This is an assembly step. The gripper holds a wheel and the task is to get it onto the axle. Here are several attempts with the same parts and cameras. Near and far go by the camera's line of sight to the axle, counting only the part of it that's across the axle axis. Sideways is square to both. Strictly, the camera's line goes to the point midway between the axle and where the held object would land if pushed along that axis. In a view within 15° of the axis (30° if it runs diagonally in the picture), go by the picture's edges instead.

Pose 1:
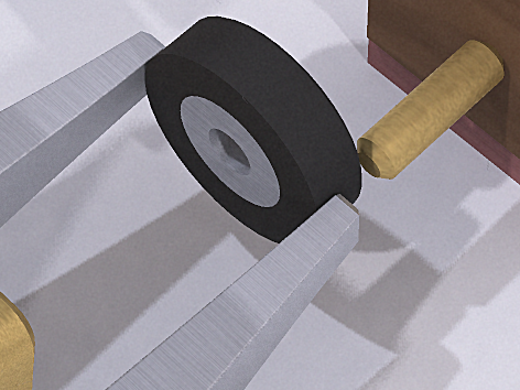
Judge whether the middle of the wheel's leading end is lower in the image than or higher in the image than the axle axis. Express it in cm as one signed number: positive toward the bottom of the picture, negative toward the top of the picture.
-1.91

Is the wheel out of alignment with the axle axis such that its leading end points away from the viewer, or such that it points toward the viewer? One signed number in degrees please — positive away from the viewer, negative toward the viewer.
2.2

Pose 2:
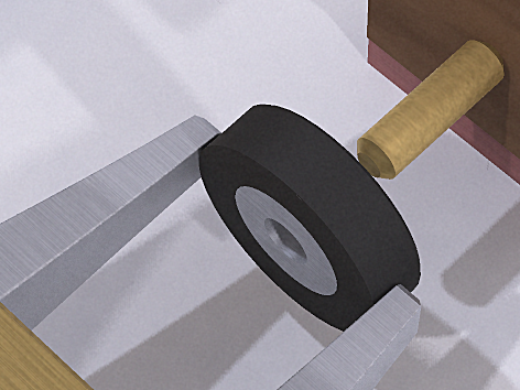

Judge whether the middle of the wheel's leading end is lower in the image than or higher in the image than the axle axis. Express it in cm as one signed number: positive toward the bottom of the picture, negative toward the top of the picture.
0.00

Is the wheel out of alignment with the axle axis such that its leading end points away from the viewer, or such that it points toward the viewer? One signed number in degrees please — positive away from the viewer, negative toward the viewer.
-1.1

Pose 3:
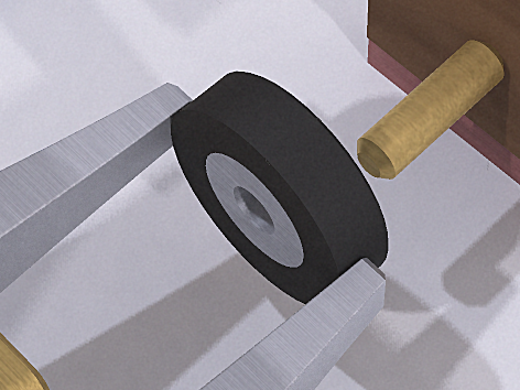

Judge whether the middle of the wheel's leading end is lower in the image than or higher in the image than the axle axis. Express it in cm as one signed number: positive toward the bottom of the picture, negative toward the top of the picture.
-0.74

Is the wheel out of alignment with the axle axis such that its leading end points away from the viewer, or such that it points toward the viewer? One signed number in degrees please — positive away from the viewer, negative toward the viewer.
-0.2

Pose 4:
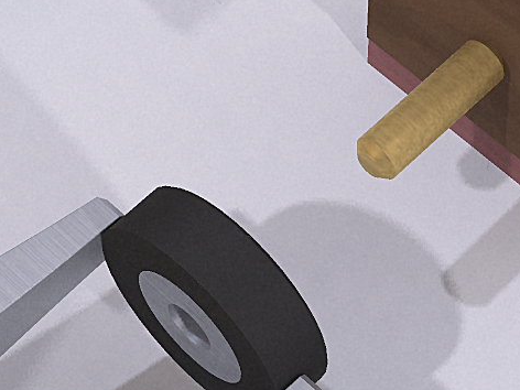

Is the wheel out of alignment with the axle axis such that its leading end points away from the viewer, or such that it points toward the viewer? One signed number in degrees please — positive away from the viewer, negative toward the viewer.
0.0

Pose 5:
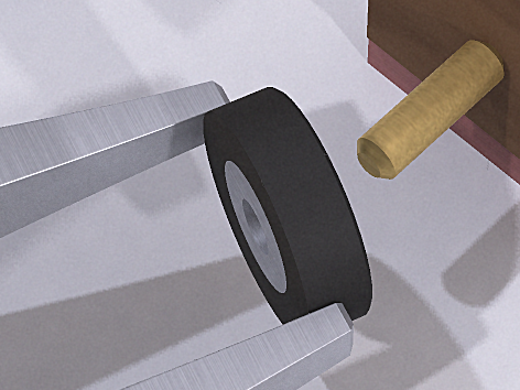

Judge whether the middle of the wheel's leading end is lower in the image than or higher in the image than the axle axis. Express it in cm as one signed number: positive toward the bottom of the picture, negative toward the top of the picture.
-0.15

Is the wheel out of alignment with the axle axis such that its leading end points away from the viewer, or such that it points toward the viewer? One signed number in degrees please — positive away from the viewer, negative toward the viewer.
-7.4

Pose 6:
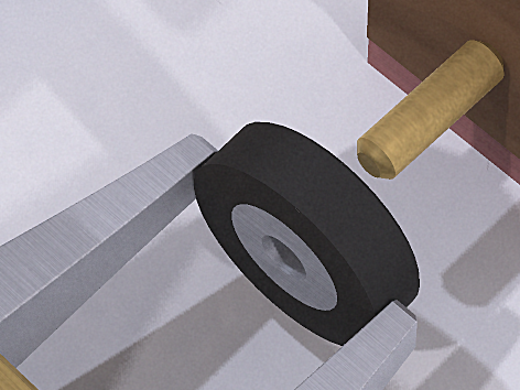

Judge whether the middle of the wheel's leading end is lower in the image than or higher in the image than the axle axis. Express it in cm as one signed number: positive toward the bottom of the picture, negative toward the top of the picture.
0.16

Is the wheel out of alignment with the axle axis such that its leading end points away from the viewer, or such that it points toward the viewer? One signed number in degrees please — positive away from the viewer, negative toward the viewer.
1.1

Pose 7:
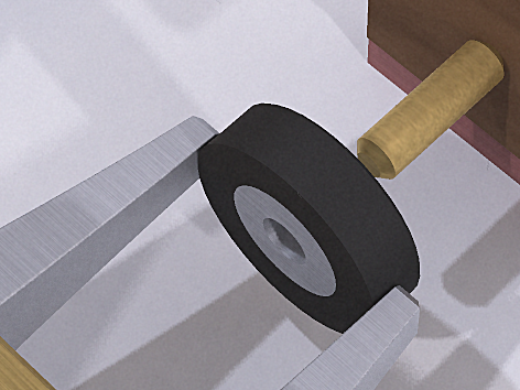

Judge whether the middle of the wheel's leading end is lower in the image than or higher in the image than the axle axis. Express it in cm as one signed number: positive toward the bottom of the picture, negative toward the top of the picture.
0.00

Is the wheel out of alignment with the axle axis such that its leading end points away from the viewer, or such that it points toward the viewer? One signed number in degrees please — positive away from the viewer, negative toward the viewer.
0.0

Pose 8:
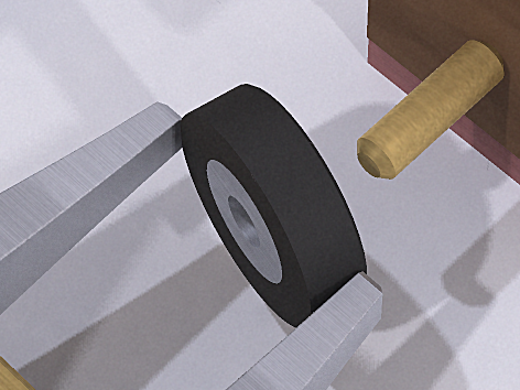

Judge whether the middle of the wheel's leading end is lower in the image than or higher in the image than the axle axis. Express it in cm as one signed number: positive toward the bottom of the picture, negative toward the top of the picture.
-0.51

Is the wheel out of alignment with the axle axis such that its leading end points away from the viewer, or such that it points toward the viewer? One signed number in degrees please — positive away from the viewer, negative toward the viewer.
-4.4
